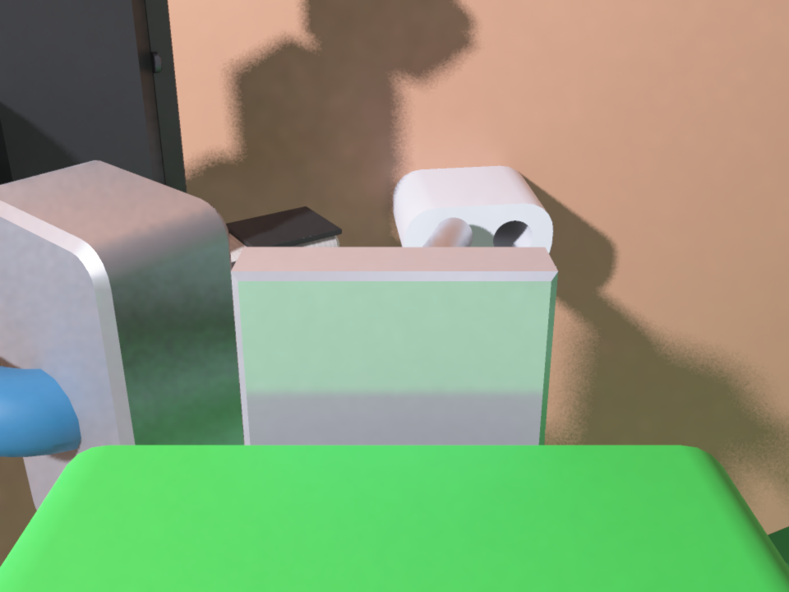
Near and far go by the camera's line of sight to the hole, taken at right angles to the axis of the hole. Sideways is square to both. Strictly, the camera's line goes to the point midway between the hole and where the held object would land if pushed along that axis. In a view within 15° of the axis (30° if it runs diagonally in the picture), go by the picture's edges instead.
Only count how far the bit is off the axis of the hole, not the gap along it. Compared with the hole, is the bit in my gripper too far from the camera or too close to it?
It's too close to the camera.
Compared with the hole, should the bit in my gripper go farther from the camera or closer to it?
It should go farther from the camera.
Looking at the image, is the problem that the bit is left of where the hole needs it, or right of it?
It's left of it.
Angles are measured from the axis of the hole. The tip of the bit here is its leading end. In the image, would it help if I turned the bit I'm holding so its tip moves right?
No
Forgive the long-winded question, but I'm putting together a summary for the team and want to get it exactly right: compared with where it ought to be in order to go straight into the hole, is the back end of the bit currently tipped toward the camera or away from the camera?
Toward
